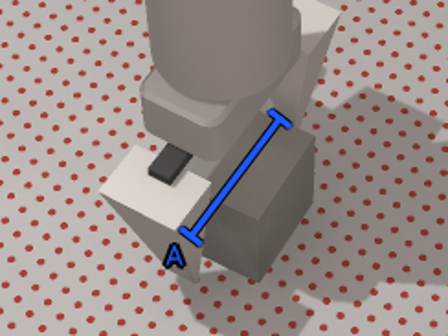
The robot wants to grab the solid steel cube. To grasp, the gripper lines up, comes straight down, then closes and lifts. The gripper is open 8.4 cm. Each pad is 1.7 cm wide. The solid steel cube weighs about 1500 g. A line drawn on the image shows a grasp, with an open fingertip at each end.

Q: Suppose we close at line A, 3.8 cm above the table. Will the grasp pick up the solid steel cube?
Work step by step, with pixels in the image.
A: Open fingertips: (191, 236) and (279, 118)
Way in: clear.
The fingers overlap it by 1.9 cm from their tips.
Width at the pads: 5.7 cm
Once gripped, the pads press on it head-on.
Weight: about 1500 g
Center of mass: (237, 188), 0.1 cm horizontally from the middle of where it's gripped
The pads can hold that.
Answer: Yes.
